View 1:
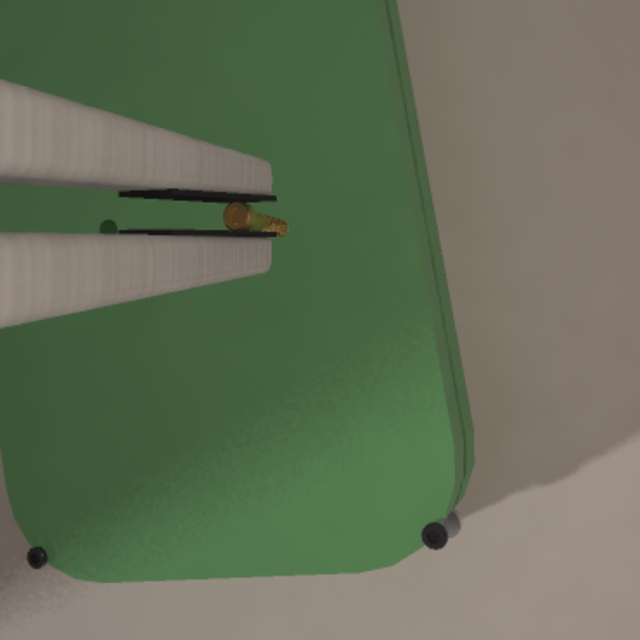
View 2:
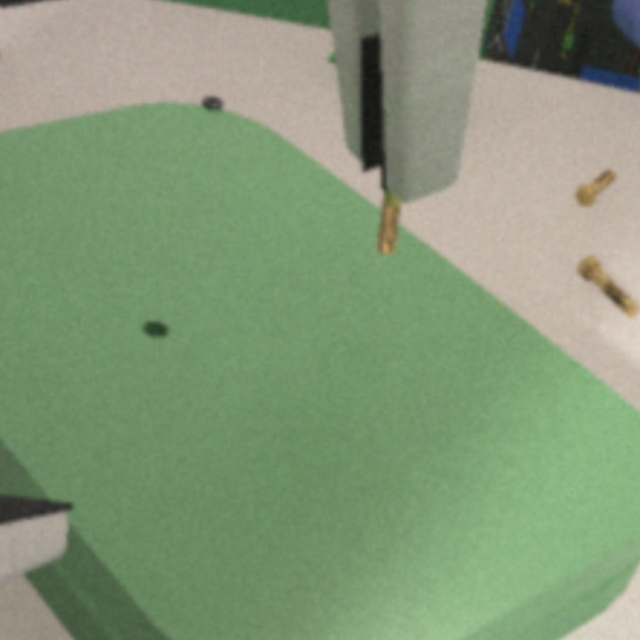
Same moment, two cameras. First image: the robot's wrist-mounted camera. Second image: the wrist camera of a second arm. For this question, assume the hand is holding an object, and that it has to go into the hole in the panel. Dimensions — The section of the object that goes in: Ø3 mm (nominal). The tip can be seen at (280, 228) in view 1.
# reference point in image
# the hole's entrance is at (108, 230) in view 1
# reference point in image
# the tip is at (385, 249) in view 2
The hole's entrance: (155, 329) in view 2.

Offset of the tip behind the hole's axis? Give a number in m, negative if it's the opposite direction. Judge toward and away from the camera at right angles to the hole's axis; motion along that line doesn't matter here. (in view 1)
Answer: -0.0379
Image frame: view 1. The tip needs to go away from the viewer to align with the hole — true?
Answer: Yes
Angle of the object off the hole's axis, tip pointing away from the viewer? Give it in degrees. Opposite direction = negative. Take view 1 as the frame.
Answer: -4
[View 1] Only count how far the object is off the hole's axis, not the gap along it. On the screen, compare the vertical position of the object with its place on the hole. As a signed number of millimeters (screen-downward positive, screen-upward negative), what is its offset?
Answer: -1.5 mm
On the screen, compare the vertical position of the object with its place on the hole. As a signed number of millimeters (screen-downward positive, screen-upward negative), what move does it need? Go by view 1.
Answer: +1.5 mm
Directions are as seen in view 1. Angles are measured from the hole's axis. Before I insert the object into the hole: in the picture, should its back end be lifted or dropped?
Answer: Dropped
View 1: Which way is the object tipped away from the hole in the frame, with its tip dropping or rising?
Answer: dropping
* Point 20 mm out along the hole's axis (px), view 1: (47, 227)
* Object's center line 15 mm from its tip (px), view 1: (238, 216)
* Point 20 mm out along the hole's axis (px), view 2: (177, 212)
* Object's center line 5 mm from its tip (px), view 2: (389, 220)
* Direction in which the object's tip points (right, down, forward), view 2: [0.03, 0.86, 0.51]
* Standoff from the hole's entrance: 0.0085 m
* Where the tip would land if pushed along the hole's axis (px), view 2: (372, 295)
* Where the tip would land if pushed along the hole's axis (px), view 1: (298, 229)
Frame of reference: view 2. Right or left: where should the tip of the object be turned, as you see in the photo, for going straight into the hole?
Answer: left
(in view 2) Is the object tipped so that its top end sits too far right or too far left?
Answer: left
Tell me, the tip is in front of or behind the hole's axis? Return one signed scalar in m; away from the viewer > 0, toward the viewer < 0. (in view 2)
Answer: 0.0226
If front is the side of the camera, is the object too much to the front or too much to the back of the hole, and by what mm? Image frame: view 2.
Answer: Too much to the back, 22.6 mm.
